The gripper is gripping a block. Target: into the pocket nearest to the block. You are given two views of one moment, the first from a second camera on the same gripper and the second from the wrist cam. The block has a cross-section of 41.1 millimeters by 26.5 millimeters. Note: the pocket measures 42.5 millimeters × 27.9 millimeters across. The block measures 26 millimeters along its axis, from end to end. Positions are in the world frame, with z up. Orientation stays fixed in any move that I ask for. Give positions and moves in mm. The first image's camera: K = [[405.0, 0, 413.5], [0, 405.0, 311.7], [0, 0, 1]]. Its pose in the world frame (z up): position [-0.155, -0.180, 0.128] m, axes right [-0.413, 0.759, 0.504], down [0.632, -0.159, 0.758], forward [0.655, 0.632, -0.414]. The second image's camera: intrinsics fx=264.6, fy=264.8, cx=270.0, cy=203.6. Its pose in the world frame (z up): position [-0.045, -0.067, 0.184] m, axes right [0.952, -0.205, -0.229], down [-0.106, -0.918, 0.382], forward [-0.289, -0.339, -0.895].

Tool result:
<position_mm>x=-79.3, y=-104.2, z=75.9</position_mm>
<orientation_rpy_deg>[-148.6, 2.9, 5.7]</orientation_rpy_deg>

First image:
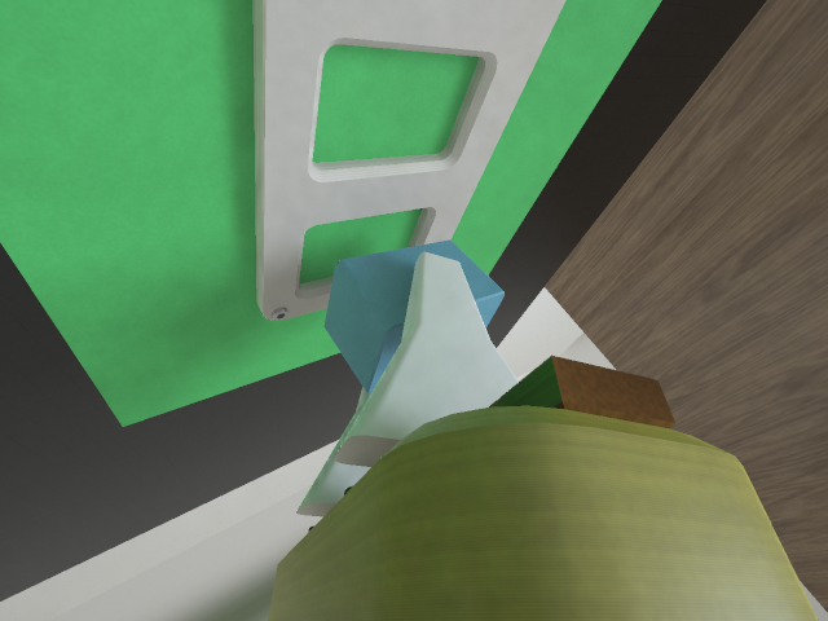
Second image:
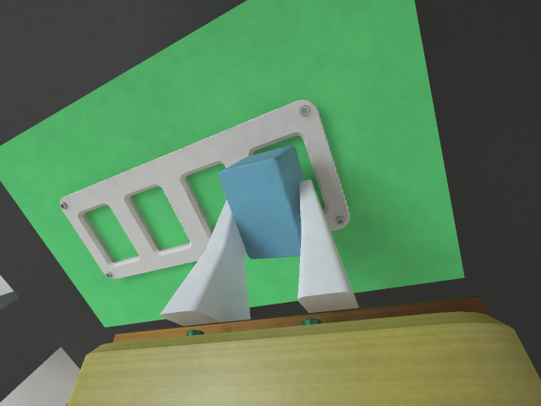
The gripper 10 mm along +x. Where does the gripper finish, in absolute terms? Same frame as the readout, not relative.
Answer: x=-69.3, y=-104.2, z=75.9

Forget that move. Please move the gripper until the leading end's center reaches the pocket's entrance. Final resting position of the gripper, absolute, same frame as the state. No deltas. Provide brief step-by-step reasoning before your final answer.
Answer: Now at x=-79.3, y=-104.2, z=75.9
Move by x=1.5, y=0.2, z=-14.2
x: -79.3 + 1.5 = -77.8
y: -104.2 + 0.2 = -104.0
z: 75.9 - 14.2 = 61.7
=> x=-77.8, y=-104.0, z=61.7
